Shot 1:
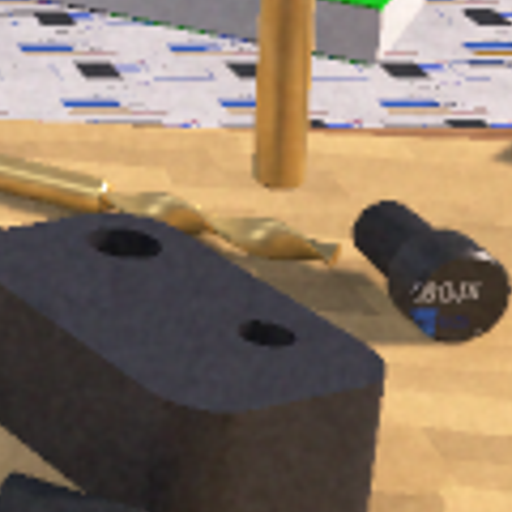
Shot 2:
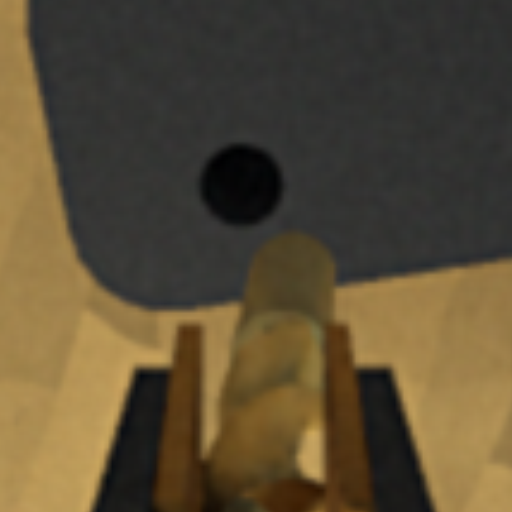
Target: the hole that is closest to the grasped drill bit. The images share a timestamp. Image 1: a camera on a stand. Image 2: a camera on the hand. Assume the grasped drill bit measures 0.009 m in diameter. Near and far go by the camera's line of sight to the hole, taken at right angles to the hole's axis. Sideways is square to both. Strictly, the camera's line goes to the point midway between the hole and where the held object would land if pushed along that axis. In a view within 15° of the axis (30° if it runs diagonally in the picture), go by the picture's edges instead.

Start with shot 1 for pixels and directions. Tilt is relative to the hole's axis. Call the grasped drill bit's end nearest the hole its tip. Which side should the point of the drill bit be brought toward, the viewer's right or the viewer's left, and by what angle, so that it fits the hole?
The viewer's left, 3°

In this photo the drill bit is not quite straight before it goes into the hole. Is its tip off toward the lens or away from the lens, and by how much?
Away from the lens, 5°

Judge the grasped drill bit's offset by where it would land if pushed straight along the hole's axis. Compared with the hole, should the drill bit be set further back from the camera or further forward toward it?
Further forward

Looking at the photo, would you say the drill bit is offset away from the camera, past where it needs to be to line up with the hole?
Yes
